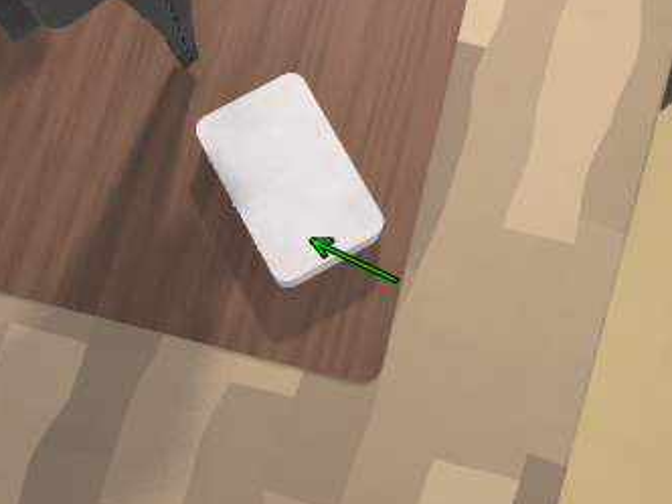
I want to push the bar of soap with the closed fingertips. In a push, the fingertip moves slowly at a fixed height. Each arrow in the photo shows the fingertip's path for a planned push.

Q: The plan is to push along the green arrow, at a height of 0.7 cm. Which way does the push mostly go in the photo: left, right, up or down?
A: left

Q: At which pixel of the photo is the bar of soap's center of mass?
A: (289, 181)

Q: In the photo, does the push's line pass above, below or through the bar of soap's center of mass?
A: Below it

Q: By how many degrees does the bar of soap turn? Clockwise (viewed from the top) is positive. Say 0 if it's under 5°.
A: 9
